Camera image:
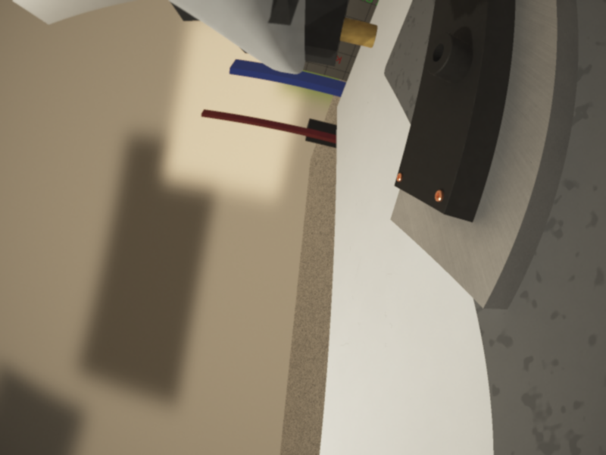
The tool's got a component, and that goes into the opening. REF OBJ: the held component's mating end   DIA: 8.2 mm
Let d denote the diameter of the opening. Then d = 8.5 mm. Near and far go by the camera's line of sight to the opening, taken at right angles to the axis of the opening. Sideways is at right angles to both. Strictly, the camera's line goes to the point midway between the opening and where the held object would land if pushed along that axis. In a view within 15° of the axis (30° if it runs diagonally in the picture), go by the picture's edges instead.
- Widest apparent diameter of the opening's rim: 20 px
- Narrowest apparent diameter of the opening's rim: 9 px
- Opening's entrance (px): (438, 52)

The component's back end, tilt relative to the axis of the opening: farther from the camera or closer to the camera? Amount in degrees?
Farther, 7°

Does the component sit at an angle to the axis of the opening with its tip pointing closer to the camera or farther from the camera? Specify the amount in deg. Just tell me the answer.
Closer, 7°

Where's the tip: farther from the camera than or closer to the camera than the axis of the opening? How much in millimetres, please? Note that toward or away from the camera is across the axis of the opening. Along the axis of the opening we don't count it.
Closer, 17.3 mm

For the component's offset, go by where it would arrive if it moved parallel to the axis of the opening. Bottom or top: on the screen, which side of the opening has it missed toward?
bottom

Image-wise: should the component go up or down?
Up
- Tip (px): (374, 36)
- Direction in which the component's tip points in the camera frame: [0.98, 0.21, -0.01]
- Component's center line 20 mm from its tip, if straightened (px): (313, 18)
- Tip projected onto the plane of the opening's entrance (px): (453, 70)

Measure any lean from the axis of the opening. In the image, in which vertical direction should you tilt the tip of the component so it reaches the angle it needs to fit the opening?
Down

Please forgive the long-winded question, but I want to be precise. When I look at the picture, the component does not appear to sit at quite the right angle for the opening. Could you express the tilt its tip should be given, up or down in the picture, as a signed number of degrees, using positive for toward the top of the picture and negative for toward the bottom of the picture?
-5°
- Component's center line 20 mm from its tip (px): (312, 23)
